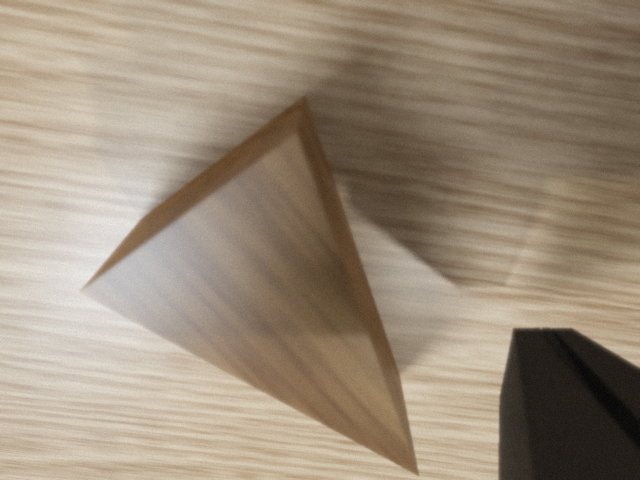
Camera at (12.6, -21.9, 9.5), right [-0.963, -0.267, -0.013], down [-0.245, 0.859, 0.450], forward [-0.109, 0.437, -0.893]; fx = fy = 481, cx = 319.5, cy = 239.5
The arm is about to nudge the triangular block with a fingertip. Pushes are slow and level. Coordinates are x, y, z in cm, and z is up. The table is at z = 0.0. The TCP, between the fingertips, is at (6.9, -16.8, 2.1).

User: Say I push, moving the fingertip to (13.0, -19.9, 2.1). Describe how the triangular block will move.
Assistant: It slides, and turns counterclockwise by about 20° (seen from above).
